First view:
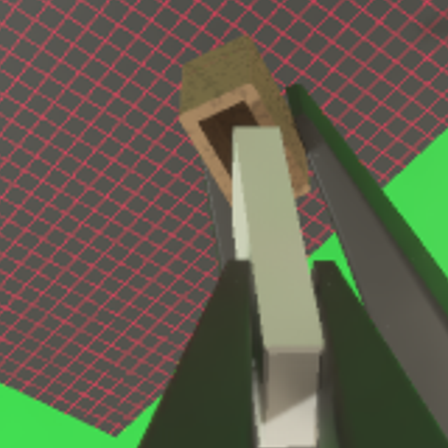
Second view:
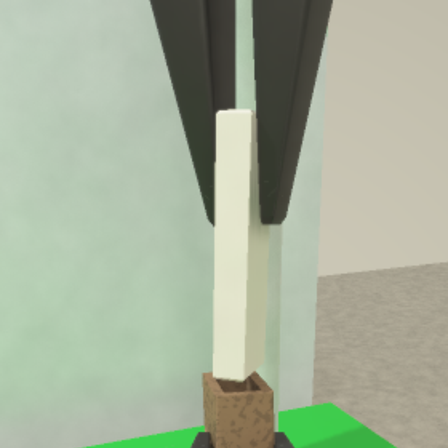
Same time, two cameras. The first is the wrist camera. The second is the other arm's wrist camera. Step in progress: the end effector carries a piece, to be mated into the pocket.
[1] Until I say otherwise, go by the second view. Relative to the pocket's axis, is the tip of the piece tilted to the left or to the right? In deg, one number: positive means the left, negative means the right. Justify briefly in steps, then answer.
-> Tip at (239, 371)
50 mm back along its center line: (244, 178)
If it were straight, that would be at (235, 178)
The difference has a component of 9.0 px to the right
At about 4.0 px/mm, that's 9.0 / 4.0 = 2.2 mm
Its tail end leans asin(2.2 / 50) = 3° that way, so its tip points to the left
Answer: 3

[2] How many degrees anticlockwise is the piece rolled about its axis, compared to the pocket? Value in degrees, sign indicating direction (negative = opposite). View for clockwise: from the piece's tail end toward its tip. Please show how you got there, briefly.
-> Across its tip, its midline runs from (227, 370) to (252, 373)
Matched to the pocket, that would run from (226, 372) to (252, 371)
So it's rolled about 28° clockwise
Answer: -28

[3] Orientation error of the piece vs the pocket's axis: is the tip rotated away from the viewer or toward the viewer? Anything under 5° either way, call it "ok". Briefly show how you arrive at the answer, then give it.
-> If it were straight, the piece would be seen about 76° from end-on
It's seen about 74° from end-on
Its tail end leans 76 - 74 = 2° toward the viewer, so its tip points away from the viewer
Answer: ok

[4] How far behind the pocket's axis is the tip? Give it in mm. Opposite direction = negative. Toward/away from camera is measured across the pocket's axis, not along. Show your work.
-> The second view: tip at (239, 371), pocket at (235, 381)
The first view: tip at (254, 170), pocket at (245, 154)
Let g be the gap along the axis, d the offset away from the second view's camera, and s the offset to the right in the second view
s ≈ 1.1 mm
In the second view it looks 2.8 mm out along the axis: 0.97 g + 0.25 d = 2.8
In the first view it looks 3.2 mm out along the axis: 0.49 g - 0.85 d - 0.22 s = 3.2
Solving: g = 3.4 mm, d = -2.1 mm
Answer: -2.1

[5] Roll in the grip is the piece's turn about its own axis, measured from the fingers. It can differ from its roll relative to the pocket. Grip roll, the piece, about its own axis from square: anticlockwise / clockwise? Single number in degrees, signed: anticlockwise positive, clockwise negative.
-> 0

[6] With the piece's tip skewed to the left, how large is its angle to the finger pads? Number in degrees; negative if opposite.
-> 4

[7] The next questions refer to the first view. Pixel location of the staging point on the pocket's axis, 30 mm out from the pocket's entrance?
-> (249, 239)

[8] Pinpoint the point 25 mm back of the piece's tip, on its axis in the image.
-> (266, 244)

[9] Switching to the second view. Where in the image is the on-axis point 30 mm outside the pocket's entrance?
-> (233, 272)

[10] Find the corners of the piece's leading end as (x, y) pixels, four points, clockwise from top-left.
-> (216, 378), (237, 362), (261, 365), (242, 381)

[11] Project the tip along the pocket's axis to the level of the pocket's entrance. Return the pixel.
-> (239, 383)

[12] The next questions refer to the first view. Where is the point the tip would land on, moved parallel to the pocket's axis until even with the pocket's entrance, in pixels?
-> (254, 161)

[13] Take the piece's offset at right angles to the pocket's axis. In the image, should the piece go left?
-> Yes

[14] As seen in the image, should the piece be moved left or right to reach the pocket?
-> Left

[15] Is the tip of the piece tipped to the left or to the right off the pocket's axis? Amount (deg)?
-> Left, 3°
